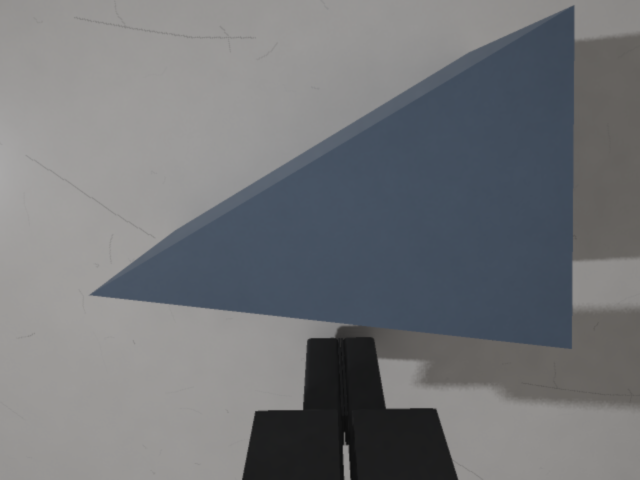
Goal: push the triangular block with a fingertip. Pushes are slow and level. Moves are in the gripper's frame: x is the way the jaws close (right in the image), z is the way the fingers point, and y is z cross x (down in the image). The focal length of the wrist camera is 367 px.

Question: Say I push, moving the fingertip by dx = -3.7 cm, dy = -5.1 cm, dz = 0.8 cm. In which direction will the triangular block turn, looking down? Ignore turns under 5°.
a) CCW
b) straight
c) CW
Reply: c
